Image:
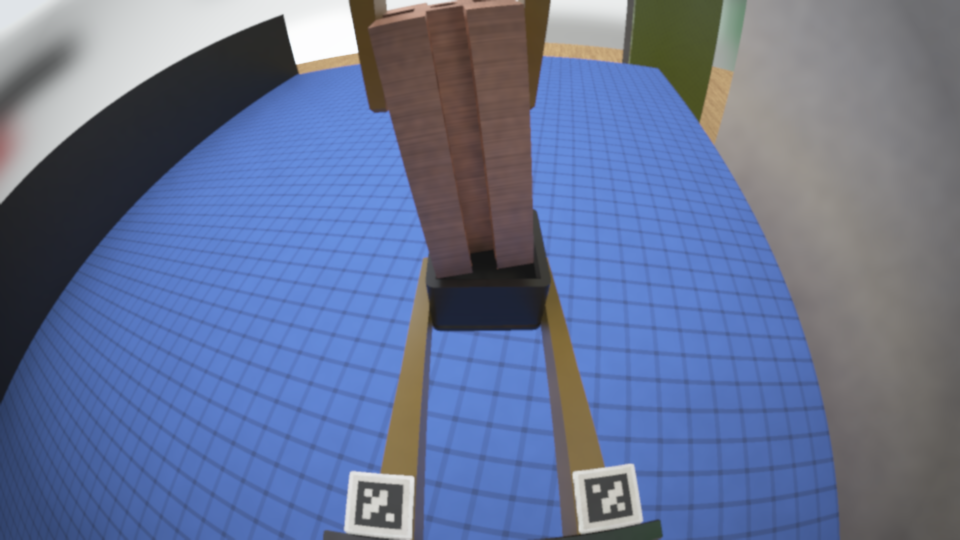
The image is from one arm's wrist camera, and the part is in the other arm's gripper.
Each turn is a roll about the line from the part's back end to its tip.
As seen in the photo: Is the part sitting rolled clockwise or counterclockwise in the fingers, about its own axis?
Counterclockwise

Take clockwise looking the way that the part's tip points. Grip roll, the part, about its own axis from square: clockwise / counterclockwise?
Counterclockwise

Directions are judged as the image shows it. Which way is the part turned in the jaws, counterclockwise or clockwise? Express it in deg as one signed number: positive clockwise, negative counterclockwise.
-6

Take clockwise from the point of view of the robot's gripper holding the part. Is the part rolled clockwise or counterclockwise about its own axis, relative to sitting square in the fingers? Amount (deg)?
Counterclockwise, 6°
